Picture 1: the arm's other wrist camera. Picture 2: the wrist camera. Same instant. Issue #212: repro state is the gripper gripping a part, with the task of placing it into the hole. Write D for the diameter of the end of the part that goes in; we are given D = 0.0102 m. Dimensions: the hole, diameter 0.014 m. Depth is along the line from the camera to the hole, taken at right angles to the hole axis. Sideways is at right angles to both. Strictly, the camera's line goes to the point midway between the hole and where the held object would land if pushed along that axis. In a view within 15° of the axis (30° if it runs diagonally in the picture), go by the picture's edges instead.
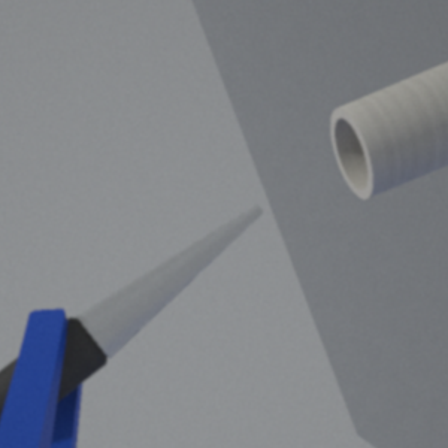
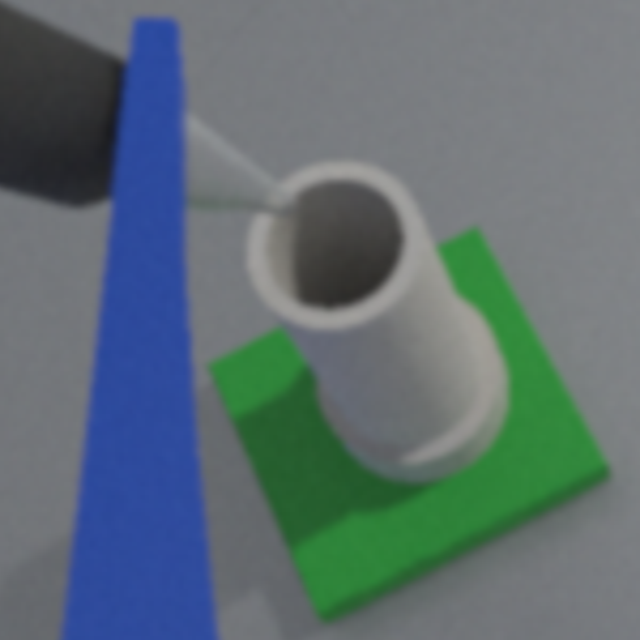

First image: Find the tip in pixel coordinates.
[259, 208]

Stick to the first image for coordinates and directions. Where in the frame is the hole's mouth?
[350, 154]

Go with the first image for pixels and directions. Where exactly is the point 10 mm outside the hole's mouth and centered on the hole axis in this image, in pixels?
[301, 175]

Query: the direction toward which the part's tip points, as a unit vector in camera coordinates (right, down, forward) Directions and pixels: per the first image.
[0.79, -0.61, 0.05]

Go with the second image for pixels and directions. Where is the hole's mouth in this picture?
[334, 243]

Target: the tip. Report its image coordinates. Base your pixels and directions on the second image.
[284, 203]

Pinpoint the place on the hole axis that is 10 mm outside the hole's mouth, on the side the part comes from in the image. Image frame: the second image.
[311, 203]

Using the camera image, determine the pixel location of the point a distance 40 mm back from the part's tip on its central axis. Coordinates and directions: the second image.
[82, 128]

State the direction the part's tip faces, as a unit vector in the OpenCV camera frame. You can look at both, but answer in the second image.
[0.32, 0.18, 0.93]

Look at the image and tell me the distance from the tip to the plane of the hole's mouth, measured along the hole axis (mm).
20.2 mm

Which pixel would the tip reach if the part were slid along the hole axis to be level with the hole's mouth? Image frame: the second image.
[333, 285]

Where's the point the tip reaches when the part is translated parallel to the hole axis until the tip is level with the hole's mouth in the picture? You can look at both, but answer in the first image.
[361, 166]

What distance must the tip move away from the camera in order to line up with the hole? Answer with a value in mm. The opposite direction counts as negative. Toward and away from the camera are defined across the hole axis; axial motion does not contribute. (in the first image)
3.4

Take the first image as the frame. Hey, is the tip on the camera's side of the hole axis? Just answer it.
yes

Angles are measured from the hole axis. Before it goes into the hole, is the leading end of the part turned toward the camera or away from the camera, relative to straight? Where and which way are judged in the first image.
away
